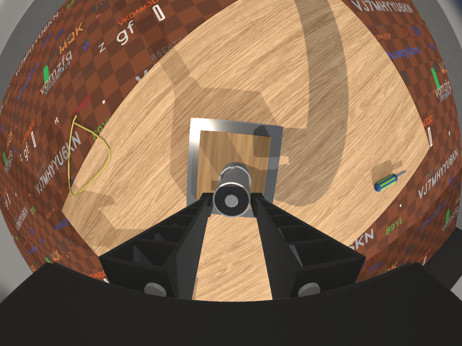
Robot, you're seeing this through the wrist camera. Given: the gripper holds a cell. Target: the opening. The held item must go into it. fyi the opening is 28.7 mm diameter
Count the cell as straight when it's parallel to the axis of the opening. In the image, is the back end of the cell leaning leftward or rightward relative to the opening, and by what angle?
Leftward, 3°
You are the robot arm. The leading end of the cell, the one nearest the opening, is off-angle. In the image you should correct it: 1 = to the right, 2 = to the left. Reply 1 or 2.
2
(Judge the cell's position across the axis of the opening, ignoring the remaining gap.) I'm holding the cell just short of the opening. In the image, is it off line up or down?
up
